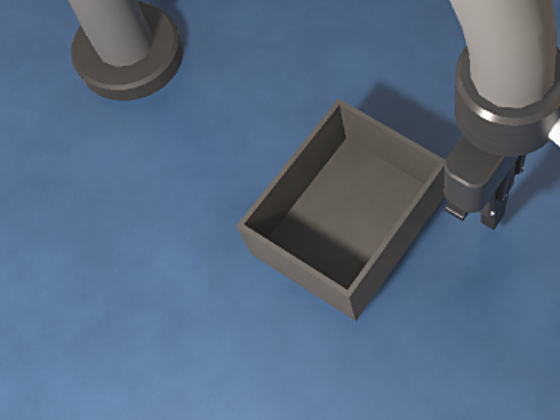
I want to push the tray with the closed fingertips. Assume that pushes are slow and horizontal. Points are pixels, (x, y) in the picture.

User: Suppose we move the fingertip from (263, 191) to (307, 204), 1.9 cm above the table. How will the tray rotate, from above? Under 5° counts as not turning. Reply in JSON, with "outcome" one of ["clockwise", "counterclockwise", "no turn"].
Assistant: {"outcome": "no turn"}
